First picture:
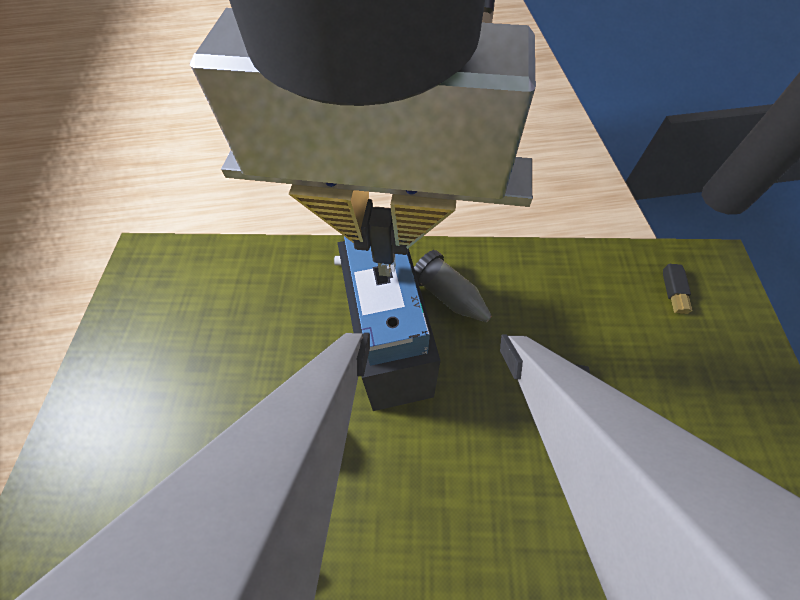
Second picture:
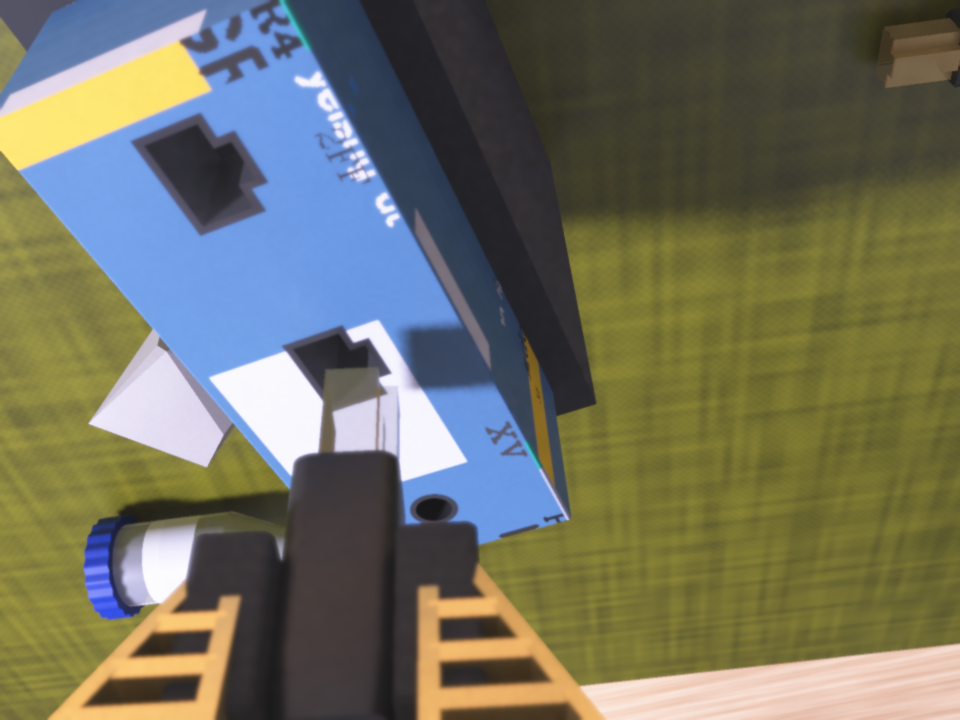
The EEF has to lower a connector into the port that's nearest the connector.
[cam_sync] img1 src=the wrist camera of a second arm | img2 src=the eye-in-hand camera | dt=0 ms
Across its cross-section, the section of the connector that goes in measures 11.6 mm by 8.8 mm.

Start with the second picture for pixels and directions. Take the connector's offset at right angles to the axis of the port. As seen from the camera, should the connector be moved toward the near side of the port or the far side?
far
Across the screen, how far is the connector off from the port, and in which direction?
3 mm to the right
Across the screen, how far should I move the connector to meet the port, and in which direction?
3 mm to the left
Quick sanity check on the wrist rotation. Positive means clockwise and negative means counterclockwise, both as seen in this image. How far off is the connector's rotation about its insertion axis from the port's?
21°
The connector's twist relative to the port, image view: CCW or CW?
CW
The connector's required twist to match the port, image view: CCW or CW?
CCW
